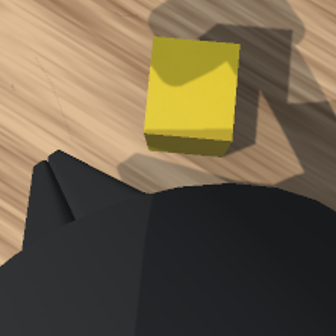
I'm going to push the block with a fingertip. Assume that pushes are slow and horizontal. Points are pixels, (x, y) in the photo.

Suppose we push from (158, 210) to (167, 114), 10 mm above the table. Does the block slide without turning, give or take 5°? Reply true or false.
false

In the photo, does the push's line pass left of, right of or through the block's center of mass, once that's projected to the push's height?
Left of it

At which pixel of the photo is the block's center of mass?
(190, 101)
